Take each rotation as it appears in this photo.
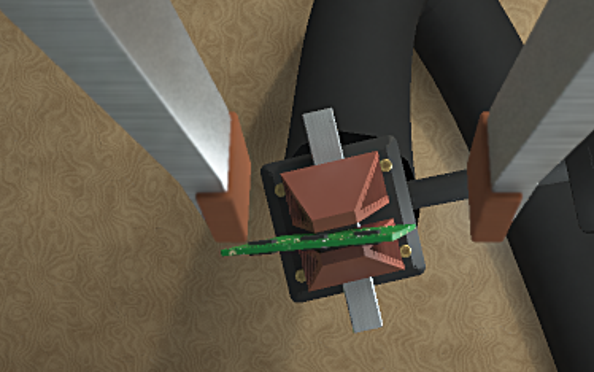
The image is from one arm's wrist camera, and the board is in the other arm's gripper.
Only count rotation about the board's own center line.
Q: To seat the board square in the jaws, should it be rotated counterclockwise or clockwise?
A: Counterclockwise
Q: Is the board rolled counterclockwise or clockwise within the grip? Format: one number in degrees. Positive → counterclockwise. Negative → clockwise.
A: -7
